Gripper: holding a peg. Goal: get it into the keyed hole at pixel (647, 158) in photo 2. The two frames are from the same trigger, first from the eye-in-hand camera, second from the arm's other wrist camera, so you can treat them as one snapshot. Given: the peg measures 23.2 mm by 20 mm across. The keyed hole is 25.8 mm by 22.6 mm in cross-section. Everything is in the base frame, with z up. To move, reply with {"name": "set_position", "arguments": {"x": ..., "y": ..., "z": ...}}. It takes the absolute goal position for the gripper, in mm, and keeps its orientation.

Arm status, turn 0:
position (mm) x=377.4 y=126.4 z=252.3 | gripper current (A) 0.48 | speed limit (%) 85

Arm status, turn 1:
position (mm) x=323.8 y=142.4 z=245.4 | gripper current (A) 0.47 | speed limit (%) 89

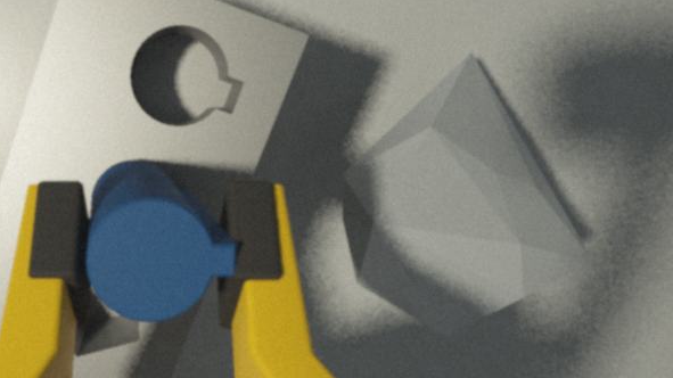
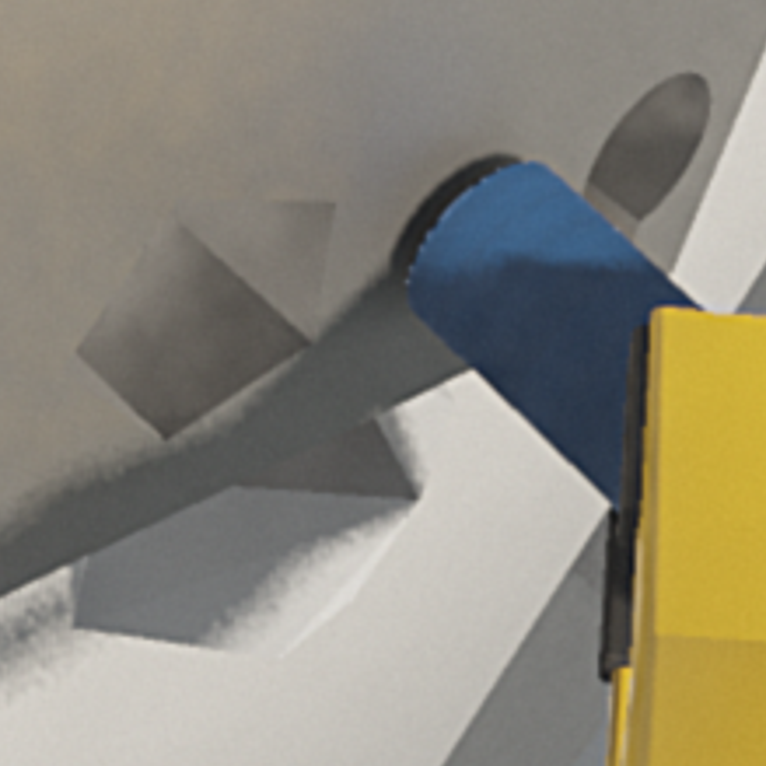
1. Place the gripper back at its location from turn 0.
{"name": "set_position", "arguments": {"x": 377.4, "y": 126.4, "z": 252.3}}

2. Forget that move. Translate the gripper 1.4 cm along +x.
{"name": "set_position", "arguments": {"x": 337.8, "y": 142.4, "z": 245.4}}

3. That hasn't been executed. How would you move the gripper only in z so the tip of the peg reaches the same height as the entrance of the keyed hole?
{"name": "set_position", "arguments": {"x": 323.8, "y": 142.4, "z": 242.7}}
